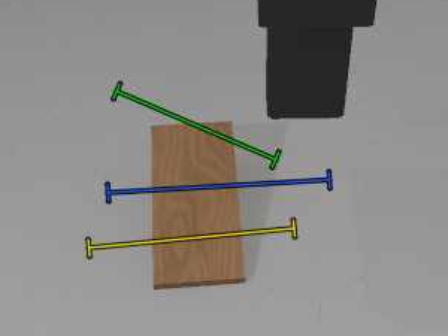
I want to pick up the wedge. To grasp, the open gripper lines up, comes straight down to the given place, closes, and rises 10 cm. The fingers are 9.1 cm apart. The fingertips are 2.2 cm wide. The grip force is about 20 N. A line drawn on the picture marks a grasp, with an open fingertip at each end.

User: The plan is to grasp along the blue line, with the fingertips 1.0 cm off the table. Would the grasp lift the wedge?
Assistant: Yes.
